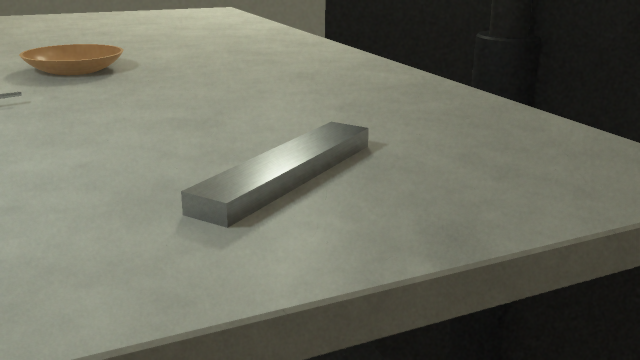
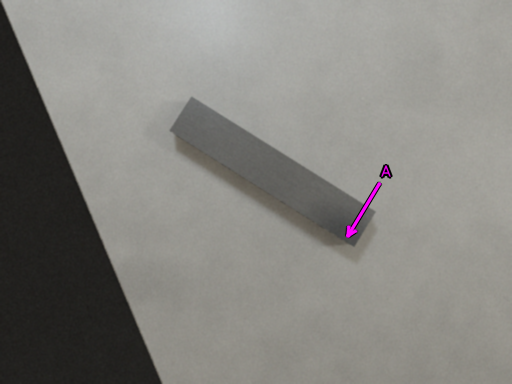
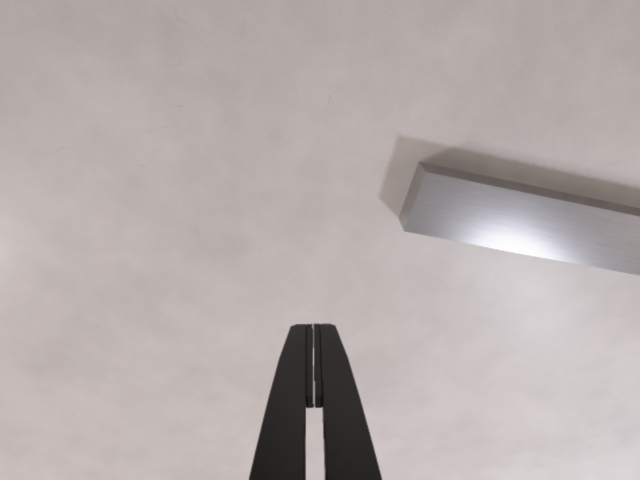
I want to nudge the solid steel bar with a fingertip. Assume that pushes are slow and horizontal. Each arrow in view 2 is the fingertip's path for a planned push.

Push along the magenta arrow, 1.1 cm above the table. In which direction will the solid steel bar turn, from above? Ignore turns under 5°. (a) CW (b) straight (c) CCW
a
